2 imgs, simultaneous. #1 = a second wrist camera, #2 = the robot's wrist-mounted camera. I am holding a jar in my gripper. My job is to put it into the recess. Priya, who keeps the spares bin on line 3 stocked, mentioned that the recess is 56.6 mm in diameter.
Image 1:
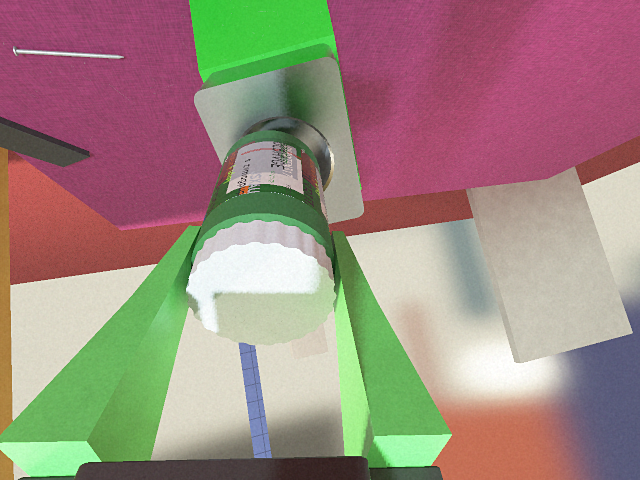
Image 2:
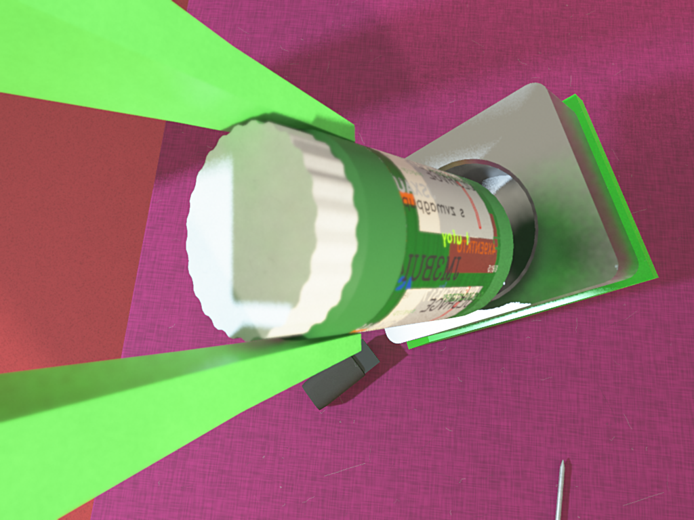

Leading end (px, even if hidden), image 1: [272, 176]
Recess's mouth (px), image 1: [284, 166]
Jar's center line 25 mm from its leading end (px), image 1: [270, 199]
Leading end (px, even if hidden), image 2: [446, 247]
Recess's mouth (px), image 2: [463, 232]
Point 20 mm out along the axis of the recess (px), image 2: [438, 230]
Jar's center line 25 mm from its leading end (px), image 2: [409, 244]
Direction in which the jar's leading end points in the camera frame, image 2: [0.67, 0.02, 0.74]
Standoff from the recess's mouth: 13.6 mm
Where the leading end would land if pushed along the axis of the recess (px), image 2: [462, 248]
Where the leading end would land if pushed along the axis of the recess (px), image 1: [273, 165]
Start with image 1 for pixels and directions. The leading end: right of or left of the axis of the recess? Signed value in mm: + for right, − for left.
-6.5
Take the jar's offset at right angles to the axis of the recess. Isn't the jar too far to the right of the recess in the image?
No
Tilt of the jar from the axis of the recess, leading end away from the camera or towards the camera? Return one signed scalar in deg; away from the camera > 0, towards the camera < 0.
+1
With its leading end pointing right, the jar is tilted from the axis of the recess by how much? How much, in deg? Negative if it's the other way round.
-1
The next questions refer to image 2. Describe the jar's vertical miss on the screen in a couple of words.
Too far down
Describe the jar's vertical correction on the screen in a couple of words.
Move it up
